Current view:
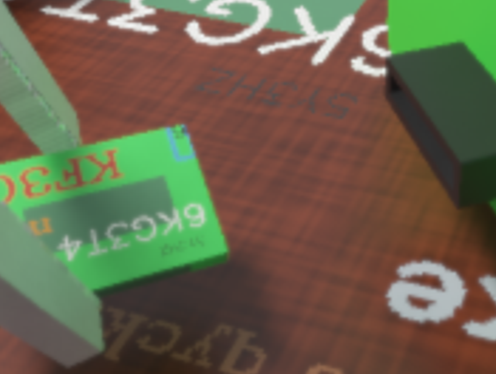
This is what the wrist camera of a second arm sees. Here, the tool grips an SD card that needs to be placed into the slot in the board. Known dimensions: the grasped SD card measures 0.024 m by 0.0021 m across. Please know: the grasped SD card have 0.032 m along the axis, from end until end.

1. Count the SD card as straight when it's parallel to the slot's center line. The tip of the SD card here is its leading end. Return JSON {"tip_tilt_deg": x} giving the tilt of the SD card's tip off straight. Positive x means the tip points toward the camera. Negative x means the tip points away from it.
{"tip_tilt_deg": -5}

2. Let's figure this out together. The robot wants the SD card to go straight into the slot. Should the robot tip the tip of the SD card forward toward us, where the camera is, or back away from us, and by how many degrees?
Forward toward us, 5 degrees.

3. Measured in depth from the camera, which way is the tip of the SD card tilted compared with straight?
Away from the camera

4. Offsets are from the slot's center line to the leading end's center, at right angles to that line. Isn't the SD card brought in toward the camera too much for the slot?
No

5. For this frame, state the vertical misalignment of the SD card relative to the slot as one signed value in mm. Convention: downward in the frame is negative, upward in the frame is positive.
-2.0 mm
